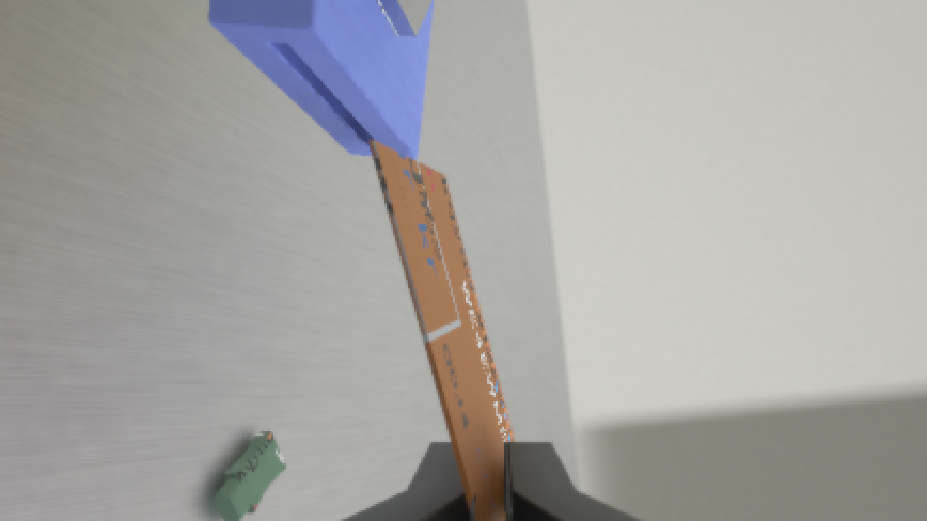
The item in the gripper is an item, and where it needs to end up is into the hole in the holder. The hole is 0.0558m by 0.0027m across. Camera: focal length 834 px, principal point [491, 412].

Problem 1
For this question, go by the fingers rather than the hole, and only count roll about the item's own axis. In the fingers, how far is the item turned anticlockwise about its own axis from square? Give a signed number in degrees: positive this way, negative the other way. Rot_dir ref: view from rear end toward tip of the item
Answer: 8
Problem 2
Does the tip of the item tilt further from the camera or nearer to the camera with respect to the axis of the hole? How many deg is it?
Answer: 2° nearer
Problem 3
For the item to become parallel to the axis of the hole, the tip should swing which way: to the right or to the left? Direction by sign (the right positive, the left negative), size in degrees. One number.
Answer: 22
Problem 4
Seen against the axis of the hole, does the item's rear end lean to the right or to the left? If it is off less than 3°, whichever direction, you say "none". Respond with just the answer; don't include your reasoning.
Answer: right
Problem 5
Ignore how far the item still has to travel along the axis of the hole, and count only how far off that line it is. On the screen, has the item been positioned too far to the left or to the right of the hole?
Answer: It has been positioned too far to the right.
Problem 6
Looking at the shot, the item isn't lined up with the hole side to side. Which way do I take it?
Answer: Left
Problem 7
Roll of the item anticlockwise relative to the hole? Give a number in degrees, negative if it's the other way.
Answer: 2
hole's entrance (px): [336, 107]
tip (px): [413, 160]
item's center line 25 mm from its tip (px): [451, 303]
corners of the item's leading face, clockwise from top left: [370, 141], [376, 139], [443, 173], [439, 174]
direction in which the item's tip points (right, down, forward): [-0.25, -0.96, -0.15]
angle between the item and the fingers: 85°
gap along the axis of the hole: 8 mm
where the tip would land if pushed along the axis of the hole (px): [418, 114]
